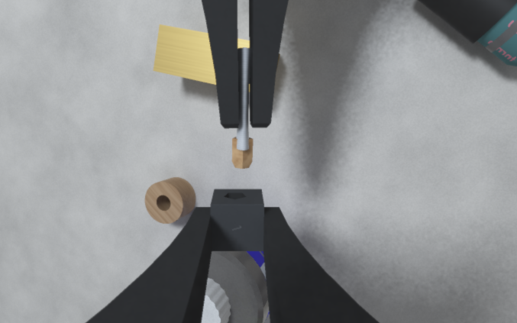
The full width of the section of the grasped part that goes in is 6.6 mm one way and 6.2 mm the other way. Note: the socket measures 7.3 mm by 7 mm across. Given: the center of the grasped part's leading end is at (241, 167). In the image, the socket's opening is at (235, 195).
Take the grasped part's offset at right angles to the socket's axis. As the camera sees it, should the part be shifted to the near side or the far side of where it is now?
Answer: the near side

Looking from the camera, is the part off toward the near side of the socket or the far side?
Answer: Far side

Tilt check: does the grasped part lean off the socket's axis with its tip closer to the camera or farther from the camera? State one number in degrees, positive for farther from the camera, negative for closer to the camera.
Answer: -2

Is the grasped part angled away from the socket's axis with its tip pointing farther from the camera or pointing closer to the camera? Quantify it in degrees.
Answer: closer, 2°

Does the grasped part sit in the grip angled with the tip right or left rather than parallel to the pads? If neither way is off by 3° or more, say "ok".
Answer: ok

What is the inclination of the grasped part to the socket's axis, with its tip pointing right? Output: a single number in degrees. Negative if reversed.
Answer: -1

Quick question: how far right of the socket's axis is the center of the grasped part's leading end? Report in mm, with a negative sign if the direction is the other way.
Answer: 2.3

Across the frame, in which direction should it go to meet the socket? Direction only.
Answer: left
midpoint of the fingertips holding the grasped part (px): (244, 126)
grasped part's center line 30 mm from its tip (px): (244, 69)
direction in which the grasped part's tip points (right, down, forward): [-0.02, 0.96, 0.29]
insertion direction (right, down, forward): [0.00, 0.95, 0.32]
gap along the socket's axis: 9.2 mm
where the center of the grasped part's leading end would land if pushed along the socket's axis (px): (241, 194)
